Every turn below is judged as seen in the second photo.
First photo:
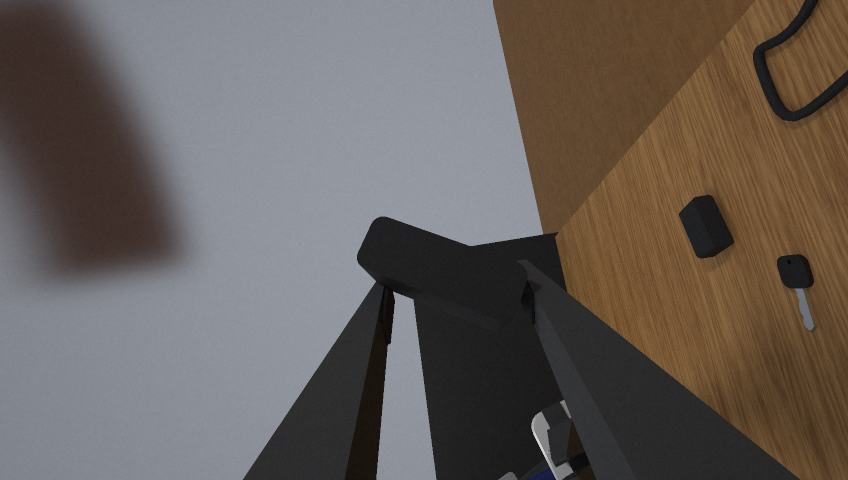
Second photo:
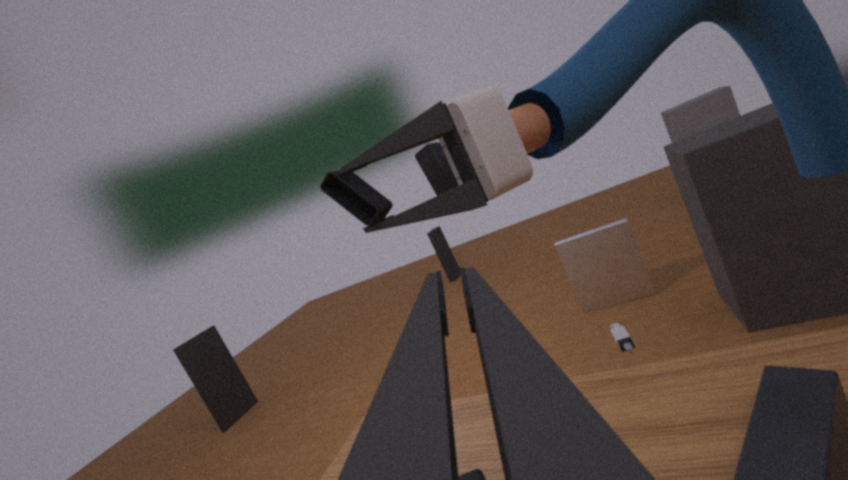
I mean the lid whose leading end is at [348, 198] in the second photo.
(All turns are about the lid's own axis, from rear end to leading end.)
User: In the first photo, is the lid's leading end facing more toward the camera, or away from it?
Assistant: away

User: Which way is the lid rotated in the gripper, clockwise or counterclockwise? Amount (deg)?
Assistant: 29 degrees counterclockwise

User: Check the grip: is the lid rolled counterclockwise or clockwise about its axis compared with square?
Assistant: counterclockwise
